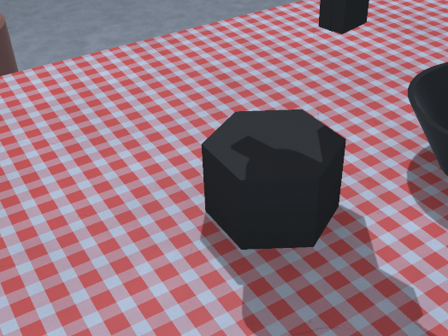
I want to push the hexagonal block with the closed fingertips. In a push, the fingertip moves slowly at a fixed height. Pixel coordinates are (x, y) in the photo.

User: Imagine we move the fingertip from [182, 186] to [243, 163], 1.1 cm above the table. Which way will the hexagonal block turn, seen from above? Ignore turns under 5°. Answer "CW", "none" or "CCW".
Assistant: CW
